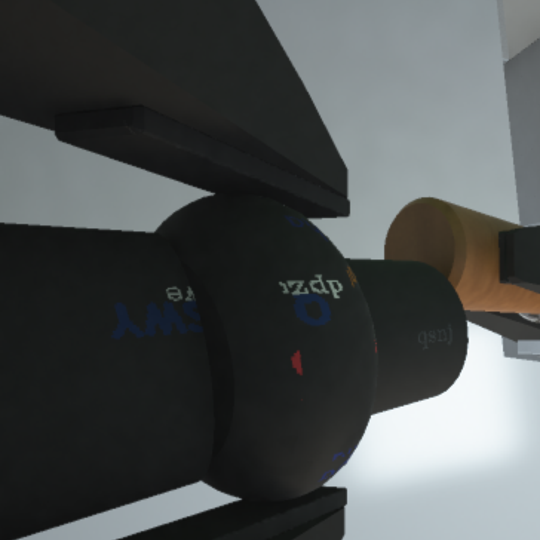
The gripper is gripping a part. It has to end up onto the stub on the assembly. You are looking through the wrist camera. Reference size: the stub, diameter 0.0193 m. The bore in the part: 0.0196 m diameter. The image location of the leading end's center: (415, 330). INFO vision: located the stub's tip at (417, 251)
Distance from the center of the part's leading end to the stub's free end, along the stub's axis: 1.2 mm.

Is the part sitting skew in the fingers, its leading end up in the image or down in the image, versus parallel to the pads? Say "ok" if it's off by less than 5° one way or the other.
Up
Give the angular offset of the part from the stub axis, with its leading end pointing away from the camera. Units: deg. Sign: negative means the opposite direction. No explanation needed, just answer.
-0.2
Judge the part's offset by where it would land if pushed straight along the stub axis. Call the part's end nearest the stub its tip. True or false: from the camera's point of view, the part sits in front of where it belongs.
True
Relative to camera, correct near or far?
Far
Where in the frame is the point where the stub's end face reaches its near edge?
(454, 253)
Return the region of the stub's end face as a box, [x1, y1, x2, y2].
[384, 203, 454, 299]
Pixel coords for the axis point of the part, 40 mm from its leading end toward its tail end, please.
(110, 369)
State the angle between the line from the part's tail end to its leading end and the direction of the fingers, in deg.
18.2°
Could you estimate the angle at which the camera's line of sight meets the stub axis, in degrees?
46.2°
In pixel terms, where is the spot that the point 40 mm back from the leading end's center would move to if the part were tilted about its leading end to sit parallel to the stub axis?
(108, 332)
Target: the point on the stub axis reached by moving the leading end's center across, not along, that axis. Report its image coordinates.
(412, 250)
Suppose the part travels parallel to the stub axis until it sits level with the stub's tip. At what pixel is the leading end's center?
(421, 330)
